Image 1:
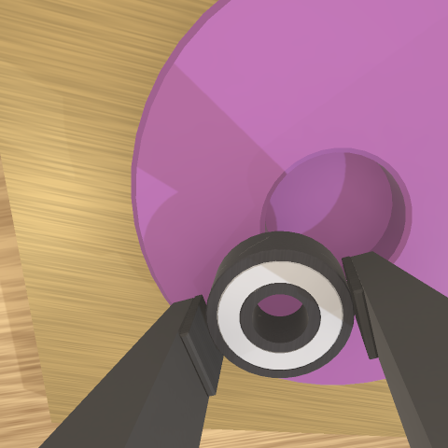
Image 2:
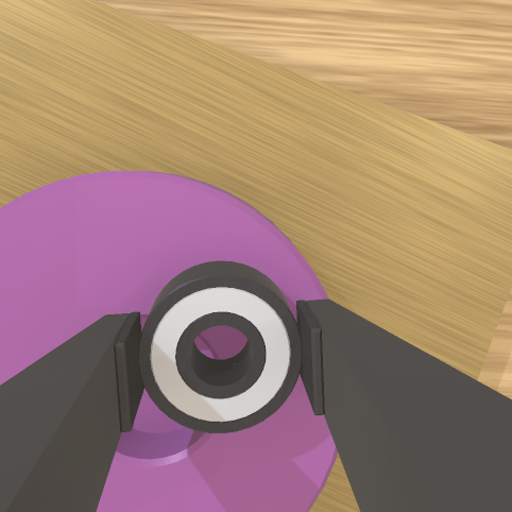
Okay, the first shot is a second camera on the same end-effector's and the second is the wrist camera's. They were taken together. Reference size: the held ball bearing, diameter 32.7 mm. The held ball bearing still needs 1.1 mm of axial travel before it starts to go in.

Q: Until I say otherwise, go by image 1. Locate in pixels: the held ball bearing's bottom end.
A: (280, 294)
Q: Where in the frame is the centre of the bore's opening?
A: (336, 226)
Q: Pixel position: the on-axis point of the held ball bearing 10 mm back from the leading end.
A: (280, 315)
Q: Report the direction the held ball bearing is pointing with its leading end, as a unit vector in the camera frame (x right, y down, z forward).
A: [0.00, -0.43, 0.90]
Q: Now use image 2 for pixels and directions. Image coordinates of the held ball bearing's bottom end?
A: (220, 332)
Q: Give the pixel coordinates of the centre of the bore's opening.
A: (148, 391)
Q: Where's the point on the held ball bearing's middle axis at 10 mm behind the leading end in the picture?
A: (221, 351)
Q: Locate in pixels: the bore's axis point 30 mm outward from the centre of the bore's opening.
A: (112, 477)
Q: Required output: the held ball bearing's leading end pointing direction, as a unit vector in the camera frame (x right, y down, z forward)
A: [-0.06, -0.09, 0.99]
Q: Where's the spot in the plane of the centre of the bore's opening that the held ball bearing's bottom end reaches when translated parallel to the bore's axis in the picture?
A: (221, 331)
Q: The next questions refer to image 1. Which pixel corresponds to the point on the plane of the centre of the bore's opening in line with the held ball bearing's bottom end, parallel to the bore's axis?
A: (279, 292)
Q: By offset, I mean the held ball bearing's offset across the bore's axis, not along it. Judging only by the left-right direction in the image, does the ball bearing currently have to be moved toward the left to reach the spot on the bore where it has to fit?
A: No
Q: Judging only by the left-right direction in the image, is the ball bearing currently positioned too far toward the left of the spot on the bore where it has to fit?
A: Yes
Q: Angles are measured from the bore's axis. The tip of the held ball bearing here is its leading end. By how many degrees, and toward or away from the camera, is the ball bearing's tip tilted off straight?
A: 3 degrees, away from the camera.
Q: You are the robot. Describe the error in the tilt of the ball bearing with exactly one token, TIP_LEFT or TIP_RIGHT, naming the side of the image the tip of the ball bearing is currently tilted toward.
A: TIP_RIGHT
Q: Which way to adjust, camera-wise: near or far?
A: Near.
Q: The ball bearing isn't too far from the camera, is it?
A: Yes, it is.
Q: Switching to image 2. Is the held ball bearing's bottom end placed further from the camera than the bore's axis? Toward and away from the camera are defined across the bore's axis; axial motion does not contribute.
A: no
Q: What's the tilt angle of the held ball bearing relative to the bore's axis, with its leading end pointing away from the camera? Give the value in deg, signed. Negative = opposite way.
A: -2
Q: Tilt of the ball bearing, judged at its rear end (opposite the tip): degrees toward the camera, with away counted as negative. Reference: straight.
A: -2°
